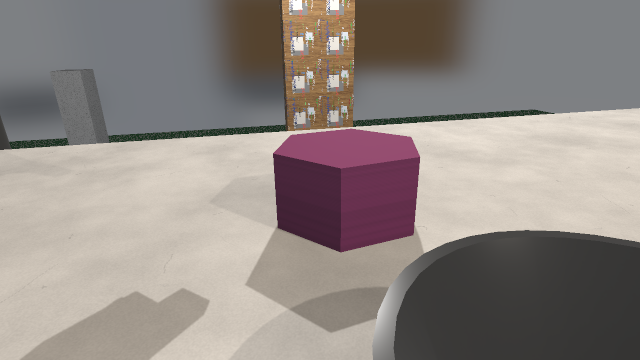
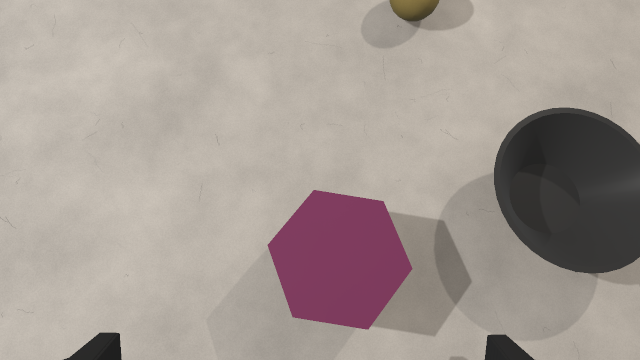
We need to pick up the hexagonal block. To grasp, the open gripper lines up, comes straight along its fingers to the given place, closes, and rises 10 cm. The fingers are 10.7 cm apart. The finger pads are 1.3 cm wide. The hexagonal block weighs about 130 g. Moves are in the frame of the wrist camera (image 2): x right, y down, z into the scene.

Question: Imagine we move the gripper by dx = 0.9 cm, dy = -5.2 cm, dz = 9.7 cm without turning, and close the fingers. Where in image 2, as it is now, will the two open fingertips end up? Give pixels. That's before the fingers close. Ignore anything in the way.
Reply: [228, 176] and [425, 180]

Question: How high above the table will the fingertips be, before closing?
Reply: 3.7 cm

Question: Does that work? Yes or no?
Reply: No

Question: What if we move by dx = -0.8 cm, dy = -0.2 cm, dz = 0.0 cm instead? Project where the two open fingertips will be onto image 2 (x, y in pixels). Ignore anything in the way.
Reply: [95, 345] and [459, 347]
